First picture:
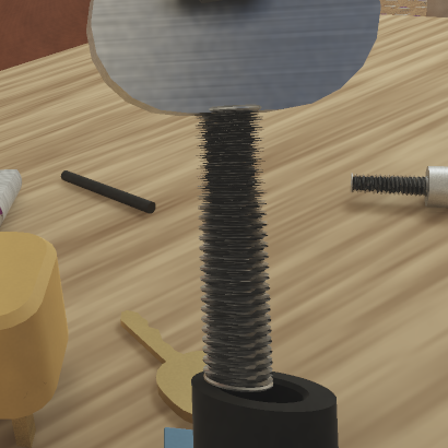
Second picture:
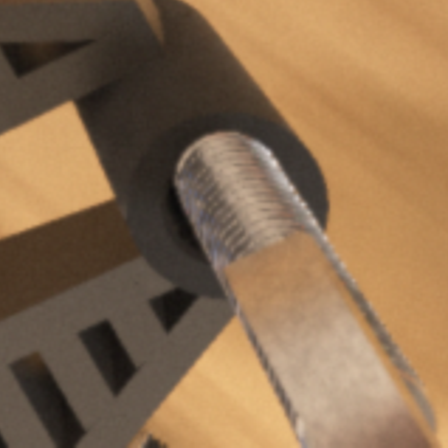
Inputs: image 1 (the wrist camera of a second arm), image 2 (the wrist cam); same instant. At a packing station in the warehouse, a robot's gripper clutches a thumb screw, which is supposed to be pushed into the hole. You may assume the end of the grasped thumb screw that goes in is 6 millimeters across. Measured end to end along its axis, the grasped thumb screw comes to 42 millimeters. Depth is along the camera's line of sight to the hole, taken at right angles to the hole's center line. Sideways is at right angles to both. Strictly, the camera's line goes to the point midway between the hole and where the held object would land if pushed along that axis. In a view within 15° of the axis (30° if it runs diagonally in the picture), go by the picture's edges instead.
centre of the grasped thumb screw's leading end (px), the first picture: [237, 382]
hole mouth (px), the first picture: [260, 387]
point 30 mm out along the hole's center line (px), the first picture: [248, 61]
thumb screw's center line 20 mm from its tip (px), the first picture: [229, 167]
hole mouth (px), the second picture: [227, 206]
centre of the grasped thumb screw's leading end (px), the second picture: [225, 178]
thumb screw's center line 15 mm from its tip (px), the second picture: [298, 304]
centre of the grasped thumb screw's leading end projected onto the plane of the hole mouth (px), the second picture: [224, 176]
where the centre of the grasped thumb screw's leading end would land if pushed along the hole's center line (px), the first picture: [237, 384]
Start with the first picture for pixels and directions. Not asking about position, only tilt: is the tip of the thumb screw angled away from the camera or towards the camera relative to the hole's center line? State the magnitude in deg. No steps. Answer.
1 degree away
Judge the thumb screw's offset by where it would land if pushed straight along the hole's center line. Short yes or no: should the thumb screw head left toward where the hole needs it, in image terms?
No
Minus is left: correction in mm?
2 mm
